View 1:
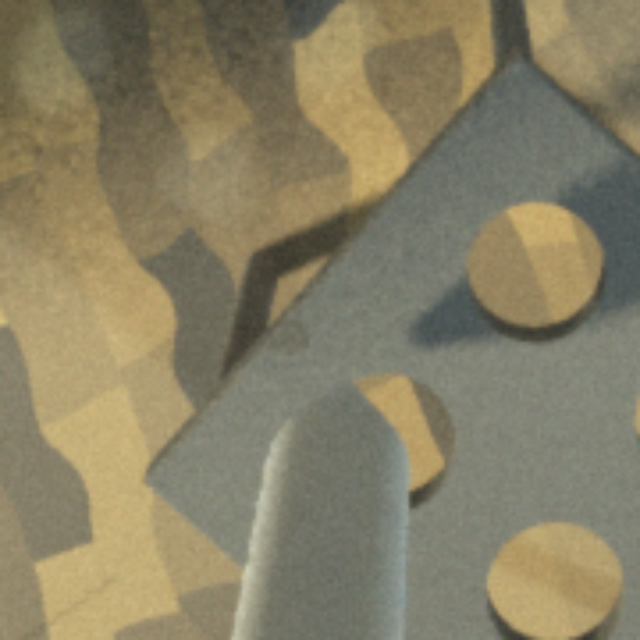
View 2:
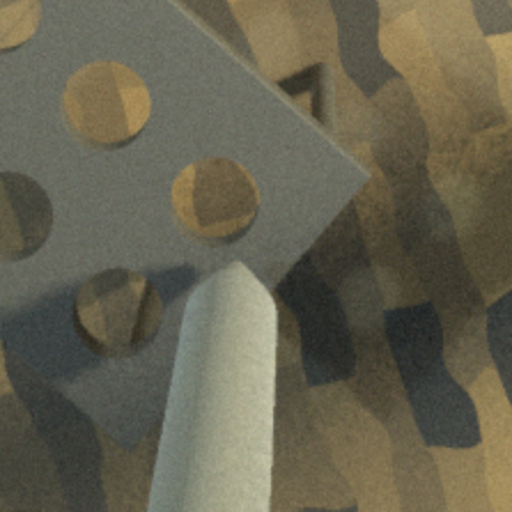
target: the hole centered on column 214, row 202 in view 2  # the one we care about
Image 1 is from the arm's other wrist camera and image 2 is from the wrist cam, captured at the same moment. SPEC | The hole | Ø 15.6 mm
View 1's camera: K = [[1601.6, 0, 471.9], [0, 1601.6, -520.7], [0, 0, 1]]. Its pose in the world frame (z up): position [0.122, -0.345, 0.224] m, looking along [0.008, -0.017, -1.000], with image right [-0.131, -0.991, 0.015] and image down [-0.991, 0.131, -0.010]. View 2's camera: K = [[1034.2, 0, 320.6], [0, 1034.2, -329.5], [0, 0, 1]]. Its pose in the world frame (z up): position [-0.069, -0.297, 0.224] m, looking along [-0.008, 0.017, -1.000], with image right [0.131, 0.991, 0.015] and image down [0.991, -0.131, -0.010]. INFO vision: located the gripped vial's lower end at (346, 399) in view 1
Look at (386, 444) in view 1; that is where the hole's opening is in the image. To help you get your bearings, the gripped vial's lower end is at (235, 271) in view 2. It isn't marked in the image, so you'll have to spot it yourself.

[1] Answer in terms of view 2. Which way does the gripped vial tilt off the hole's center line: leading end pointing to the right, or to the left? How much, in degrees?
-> 0 degrees

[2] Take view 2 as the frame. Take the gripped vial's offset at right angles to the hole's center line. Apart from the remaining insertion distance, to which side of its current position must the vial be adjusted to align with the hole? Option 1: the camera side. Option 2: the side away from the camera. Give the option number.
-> 1

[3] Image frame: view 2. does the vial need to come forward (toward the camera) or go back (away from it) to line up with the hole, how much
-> forward, 7.8 mm

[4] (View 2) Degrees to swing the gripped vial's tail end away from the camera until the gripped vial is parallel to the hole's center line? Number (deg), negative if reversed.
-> 0

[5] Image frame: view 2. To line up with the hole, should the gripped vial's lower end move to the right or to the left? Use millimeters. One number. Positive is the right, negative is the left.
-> -5.3

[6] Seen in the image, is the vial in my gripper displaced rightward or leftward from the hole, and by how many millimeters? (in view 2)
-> Rightward, 5.3 mm
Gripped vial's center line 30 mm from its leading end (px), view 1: (324, 589)
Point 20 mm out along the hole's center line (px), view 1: (378, 563)
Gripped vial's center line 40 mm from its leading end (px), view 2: (215, 449)
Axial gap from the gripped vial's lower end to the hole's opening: 6.2 mm
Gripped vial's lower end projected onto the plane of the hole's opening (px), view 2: (238, 251)
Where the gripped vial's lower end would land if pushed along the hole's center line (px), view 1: (349, 368)

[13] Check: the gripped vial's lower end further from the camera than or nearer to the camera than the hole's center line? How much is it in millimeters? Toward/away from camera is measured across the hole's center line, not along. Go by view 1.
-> Nearer, 8.1 mm

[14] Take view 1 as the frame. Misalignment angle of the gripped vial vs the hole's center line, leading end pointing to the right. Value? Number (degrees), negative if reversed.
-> 0
